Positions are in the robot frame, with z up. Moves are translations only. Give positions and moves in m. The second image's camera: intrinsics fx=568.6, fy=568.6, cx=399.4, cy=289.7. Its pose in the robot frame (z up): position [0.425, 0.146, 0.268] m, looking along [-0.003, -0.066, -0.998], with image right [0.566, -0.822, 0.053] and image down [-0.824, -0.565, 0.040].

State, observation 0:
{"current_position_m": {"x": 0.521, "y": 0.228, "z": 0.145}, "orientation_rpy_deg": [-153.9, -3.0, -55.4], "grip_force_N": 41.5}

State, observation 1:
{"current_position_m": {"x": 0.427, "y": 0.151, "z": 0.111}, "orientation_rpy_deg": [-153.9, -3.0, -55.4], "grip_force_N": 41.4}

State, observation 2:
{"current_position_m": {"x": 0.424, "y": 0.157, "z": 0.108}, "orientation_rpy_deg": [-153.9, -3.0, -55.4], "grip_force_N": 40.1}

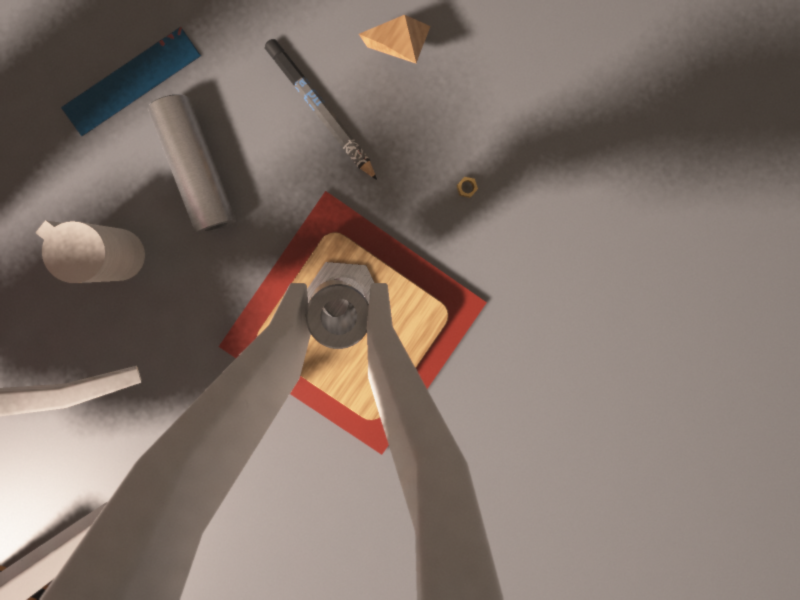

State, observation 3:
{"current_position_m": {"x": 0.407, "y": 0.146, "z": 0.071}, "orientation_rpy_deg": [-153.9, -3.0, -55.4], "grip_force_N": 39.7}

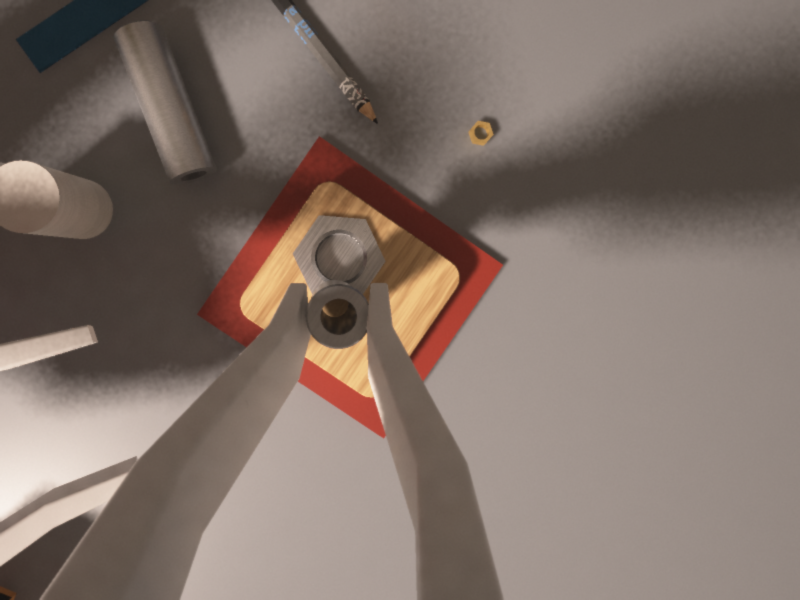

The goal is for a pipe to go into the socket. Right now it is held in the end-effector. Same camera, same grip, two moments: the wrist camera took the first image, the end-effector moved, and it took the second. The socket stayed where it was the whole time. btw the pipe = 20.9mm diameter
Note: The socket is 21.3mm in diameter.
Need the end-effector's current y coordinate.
0.146
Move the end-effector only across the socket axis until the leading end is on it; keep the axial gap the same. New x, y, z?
{"x": 0.425, "y": 0.156, "z": 0.071}
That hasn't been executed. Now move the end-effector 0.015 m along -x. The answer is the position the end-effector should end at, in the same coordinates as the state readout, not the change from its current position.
{"x": 0.392, "y": 0.146, "z": 0.071}
